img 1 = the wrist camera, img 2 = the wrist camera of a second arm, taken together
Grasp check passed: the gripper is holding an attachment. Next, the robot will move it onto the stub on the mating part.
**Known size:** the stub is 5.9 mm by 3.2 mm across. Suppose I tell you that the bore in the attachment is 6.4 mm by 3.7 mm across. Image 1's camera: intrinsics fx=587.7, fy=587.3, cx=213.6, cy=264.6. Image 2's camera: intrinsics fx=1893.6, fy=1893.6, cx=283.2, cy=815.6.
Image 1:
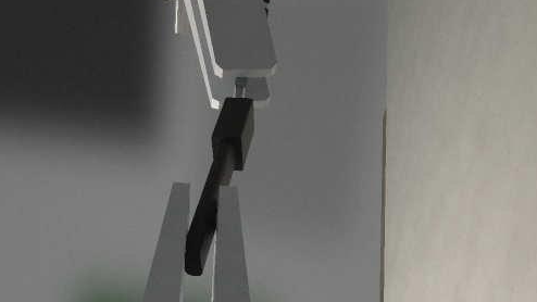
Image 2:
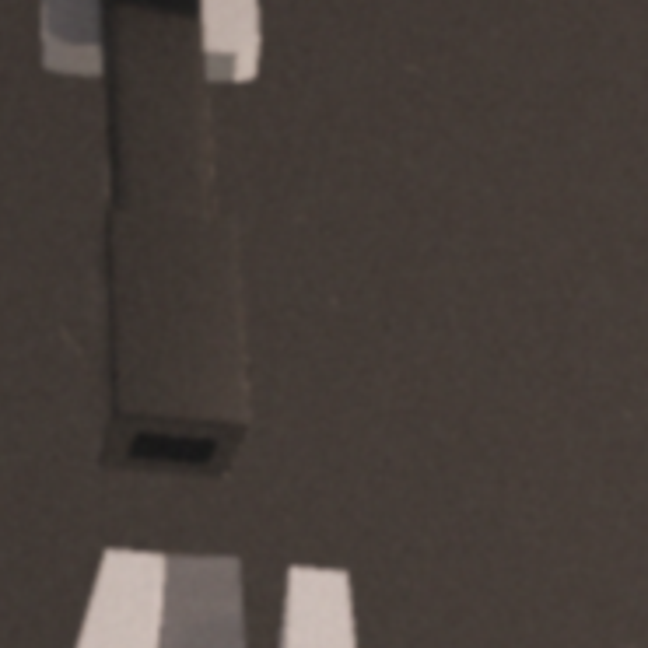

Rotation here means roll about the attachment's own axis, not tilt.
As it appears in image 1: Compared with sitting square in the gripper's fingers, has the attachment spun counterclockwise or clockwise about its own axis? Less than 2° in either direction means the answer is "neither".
counterclockwise

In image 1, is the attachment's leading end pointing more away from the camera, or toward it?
away

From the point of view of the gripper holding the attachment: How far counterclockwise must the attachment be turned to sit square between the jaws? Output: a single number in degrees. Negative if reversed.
-9

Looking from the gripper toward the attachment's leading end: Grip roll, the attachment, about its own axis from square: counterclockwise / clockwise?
counterclockwise
